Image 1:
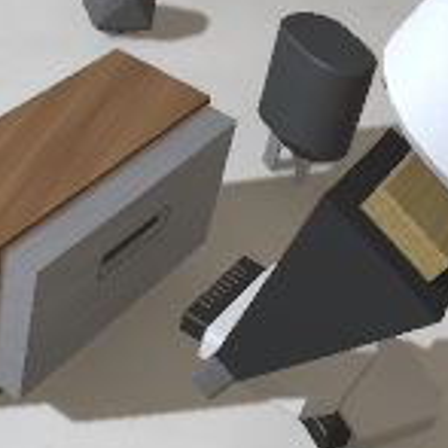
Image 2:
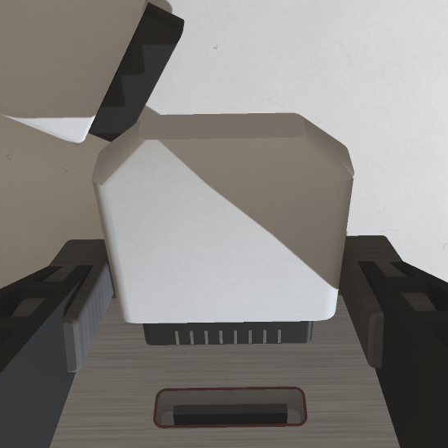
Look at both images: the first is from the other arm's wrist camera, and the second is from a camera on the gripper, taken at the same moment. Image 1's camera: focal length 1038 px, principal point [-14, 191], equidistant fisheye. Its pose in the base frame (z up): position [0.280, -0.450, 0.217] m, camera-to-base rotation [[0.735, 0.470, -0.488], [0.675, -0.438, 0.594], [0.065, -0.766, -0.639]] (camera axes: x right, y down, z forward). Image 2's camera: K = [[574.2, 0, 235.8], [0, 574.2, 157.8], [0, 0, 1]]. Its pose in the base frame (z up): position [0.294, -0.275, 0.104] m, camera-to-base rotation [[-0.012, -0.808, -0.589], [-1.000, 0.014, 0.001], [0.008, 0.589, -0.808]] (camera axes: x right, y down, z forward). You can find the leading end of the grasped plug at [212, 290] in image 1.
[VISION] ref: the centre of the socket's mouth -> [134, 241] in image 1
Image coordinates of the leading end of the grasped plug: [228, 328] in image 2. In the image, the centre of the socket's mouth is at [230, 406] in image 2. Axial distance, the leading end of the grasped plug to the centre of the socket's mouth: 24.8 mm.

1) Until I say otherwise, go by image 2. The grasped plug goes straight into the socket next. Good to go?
Yes. It's lined up and straight, so push it straight in.
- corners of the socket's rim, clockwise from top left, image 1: [101, 258], [169, 205], [164, 226], [97, 280]
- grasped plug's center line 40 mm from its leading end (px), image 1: [348, 374]
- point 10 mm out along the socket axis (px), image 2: [229, 377]
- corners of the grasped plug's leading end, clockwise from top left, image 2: [149, 314], [308, 312], [312, 343], [144, 346]
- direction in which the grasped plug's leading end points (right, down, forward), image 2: [0.01, 0.81, 0.59]
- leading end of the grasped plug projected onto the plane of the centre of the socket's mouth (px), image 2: [231, 406]
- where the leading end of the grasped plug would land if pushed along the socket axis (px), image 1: [134, 242]
